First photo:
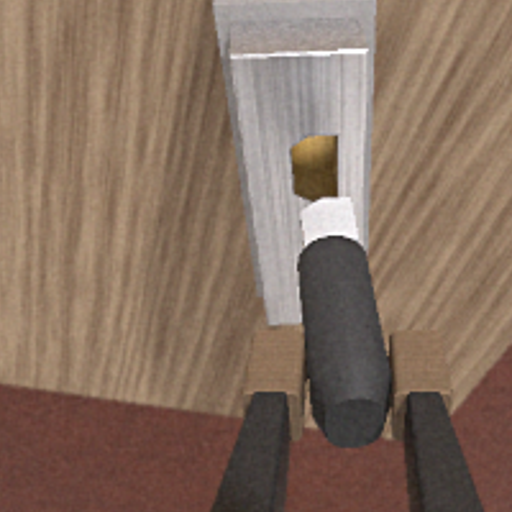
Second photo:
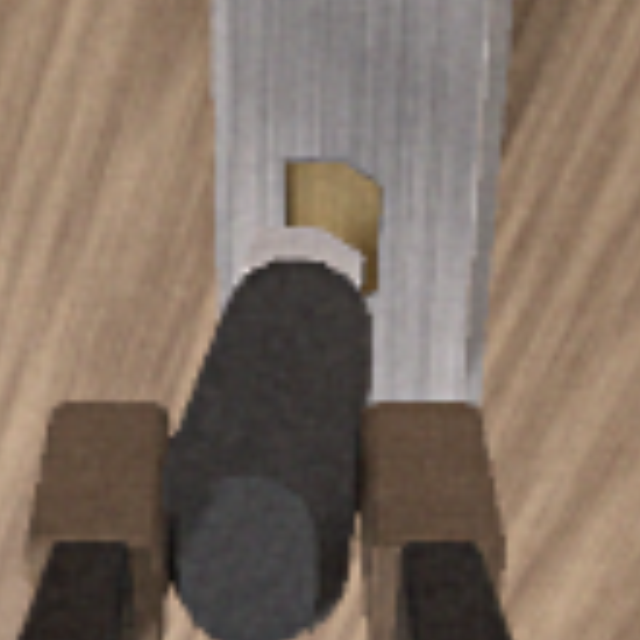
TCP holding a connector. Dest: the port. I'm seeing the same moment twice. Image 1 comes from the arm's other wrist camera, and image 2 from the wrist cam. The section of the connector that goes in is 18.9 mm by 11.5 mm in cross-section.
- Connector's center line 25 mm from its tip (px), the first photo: x=337, y=306
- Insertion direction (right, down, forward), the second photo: [0.09, -0.49, 0.87]
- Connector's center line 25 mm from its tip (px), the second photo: x=287, y=402
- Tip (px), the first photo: x=326, y=232
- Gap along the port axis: 25.5 mm
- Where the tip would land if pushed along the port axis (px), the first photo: x=319, y=170
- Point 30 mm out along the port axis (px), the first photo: x=322, y=244
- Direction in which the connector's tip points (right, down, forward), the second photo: [0.11, -0.49, 0.86]
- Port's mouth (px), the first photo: x=315, y=170
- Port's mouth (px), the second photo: x=331, y=238
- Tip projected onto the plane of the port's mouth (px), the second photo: x=322, y=238
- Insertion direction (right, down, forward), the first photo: [-0.09, -0.79, 0.61]
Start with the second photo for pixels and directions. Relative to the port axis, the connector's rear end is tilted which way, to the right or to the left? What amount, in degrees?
2° left
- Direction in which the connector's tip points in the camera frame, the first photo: [-0.11, -0.78, 0.61]
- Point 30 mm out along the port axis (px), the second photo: x=318, y=324
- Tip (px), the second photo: x=310, y=309
